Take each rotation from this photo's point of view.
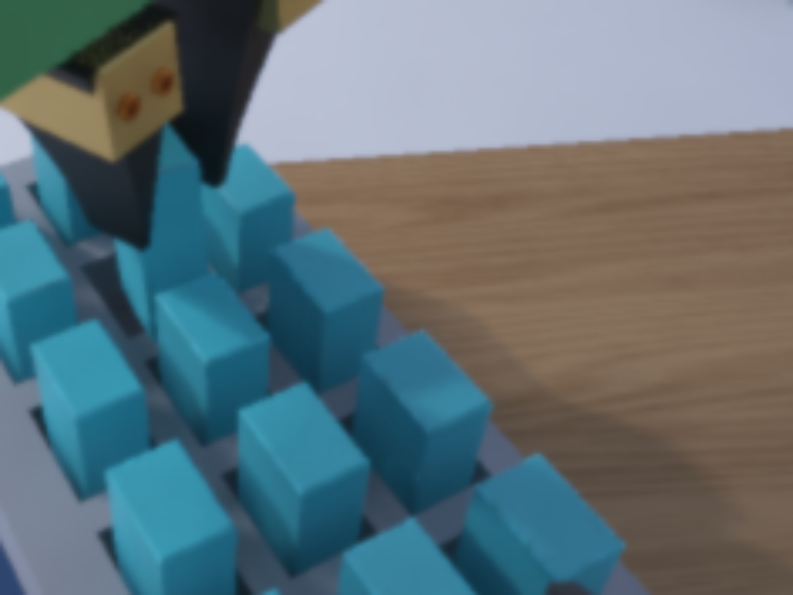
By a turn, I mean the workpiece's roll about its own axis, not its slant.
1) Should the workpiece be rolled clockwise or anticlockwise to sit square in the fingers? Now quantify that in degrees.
anticlockwise, 29.1 deg

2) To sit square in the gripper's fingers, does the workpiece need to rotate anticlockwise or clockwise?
anticlockwise
